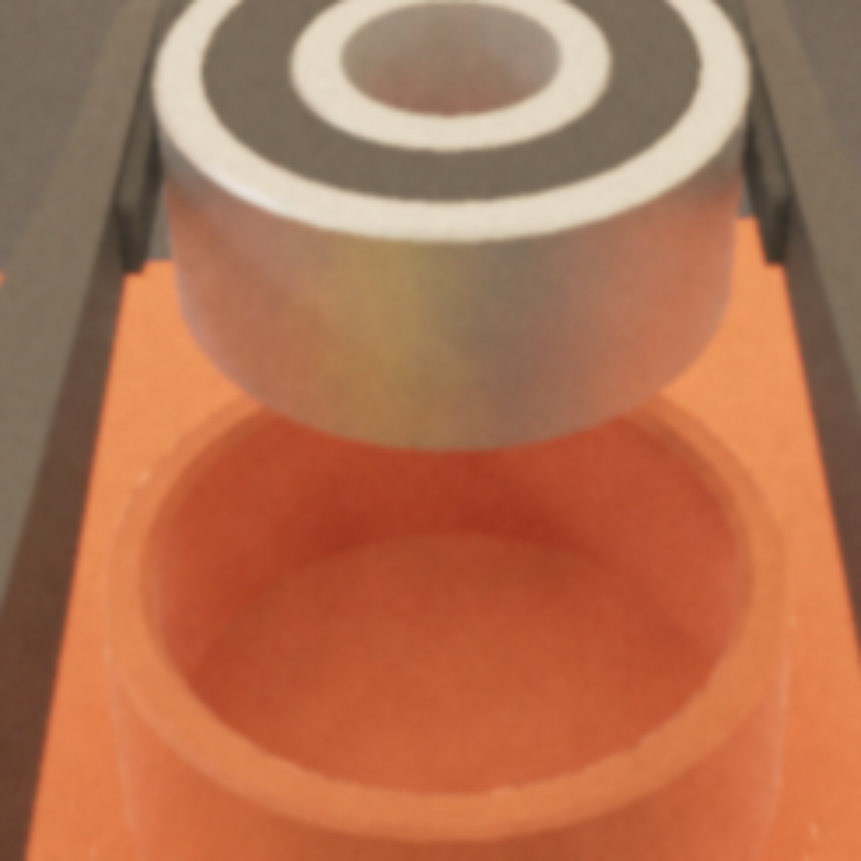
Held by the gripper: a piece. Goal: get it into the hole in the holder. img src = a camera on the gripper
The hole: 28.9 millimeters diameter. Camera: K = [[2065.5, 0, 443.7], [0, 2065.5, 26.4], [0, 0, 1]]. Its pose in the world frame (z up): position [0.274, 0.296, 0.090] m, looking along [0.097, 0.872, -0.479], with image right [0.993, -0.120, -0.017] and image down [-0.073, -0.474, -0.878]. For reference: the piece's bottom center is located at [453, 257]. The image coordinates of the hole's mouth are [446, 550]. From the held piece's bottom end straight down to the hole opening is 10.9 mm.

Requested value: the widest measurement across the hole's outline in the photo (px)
588 px
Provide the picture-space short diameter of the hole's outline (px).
414 px
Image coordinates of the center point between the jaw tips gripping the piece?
[450, 22]
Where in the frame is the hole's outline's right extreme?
[738, 544]
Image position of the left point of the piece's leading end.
[176, 262]
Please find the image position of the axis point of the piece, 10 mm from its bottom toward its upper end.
[451, 92]
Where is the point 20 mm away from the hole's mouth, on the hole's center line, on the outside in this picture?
[439, 211]
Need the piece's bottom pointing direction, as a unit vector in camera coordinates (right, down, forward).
[0.01, 0.85, 0.52]
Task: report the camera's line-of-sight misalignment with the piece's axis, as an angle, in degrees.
52.3 deg
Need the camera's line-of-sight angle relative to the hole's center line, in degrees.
47.1 deg
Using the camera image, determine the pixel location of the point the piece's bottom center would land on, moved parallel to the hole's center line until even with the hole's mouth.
[456, 427]
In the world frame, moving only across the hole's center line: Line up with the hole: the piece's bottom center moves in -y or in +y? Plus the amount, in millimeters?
-y, 9 mm
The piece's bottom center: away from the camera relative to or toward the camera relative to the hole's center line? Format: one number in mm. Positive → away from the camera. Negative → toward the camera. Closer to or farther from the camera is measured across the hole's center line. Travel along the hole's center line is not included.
9
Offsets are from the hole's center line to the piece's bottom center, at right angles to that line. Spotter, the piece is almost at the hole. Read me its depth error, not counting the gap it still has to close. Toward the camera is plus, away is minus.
-9 mm
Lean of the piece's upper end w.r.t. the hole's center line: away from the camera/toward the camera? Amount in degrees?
toward, 2.7 deg
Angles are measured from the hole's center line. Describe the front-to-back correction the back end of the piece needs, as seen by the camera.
Leaning away from the camera
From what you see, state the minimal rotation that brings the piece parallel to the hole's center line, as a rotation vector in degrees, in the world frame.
[-3, 0, 0]
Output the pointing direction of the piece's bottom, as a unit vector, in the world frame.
[0.00, 0.05, -1.00]
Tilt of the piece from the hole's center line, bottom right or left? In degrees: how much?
left, 0.2 deg
